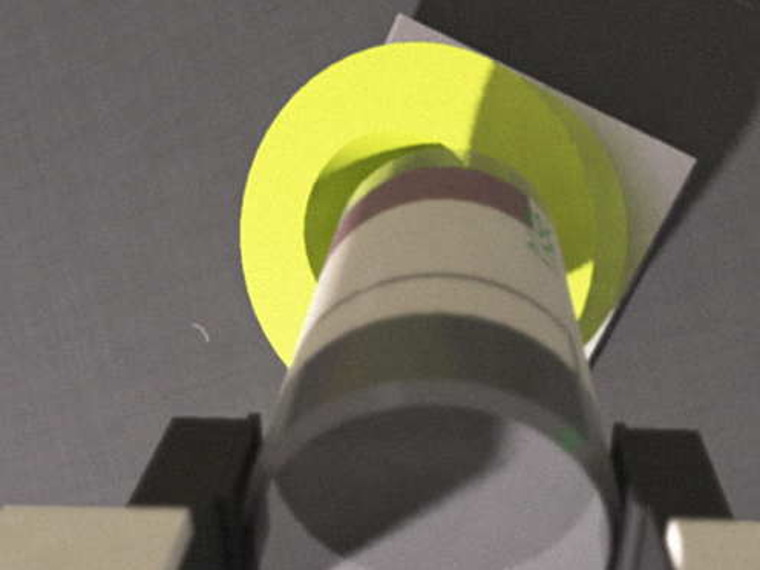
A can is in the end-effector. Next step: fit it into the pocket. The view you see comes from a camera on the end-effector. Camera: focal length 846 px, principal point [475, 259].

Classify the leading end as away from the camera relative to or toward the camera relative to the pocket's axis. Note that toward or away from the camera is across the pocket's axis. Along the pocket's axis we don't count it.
Toward
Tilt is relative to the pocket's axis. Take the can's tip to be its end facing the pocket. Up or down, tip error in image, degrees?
Up 24°
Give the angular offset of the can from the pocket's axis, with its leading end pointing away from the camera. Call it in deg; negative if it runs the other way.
+20
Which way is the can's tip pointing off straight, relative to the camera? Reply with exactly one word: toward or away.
away
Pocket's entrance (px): [391, 231]
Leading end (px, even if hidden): [447, 249]
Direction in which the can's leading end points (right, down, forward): [-0.01, -0.43, 0.90]
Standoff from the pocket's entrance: 19.3 mm
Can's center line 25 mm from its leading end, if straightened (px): [397, 253]
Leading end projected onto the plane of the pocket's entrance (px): [478, 247]
